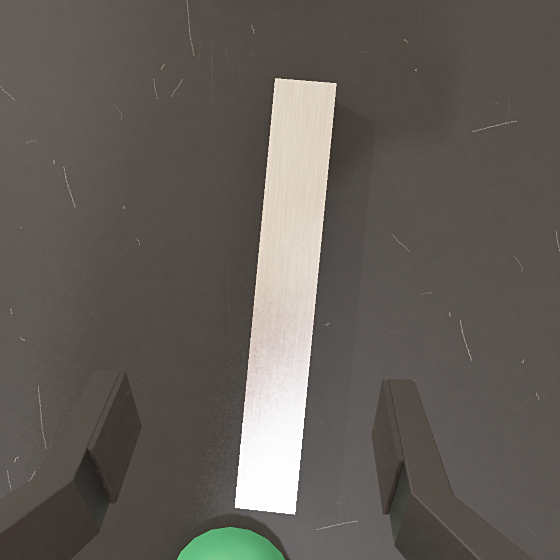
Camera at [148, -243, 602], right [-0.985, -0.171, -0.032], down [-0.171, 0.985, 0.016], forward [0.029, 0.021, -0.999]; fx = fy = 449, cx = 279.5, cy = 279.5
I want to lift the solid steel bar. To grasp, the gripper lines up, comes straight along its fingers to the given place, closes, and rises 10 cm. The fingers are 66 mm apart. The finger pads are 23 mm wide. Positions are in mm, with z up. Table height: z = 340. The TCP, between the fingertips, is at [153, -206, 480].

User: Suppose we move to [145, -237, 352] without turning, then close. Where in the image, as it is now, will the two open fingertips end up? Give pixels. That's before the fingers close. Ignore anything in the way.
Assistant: [239, 282] and [358, 285]

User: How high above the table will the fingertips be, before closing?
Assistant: 12 mm

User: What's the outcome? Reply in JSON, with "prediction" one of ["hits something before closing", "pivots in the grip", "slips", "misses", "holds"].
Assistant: {"prediction": "holds"}

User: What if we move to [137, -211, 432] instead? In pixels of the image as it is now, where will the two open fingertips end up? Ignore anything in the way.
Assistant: [223, 357] and [398, 363]

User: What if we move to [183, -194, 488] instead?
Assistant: [5, 432] and [257, 441]

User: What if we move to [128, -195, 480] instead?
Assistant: [216, 456] and [460, 465]
